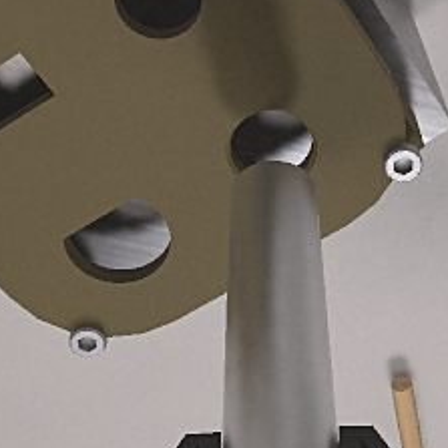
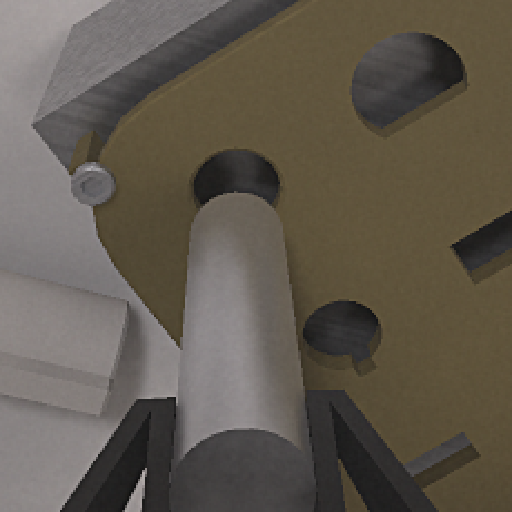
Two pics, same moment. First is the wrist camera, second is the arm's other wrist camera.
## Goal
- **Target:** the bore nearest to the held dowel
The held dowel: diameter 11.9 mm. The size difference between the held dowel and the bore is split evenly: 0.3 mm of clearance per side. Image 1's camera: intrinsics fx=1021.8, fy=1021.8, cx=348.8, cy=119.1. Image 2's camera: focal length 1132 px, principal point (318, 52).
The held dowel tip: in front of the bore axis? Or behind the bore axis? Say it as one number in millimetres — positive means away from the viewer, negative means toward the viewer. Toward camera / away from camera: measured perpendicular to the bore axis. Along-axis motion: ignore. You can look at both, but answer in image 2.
-0.2
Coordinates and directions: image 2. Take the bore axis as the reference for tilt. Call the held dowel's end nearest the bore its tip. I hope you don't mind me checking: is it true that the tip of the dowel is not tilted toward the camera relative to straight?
Yes
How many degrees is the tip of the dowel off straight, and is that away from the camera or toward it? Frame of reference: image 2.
6.2°, away from the camera
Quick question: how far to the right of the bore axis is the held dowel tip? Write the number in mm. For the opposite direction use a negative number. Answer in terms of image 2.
-0.1
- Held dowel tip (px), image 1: (273, 195)
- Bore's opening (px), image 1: (271, 149)
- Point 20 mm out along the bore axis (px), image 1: (273, 222)
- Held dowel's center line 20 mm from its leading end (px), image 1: (276, 296)
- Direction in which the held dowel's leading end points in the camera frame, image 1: [-0.08, -0.55, 0.83]
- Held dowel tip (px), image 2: (236, 235)
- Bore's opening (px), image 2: (236, 192)
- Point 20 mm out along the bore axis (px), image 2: (238, 264)
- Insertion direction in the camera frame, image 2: [-0.08, -0.32, 0.94]
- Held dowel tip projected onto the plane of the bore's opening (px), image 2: (235, 191)
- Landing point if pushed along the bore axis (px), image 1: (272, 150)
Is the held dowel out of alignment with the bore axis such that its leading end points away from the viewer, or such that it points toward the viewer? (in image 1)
Toward
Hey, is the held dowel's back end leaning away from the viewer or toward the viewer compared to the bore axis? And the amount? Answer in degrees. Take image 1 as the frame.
6.2 degrees away
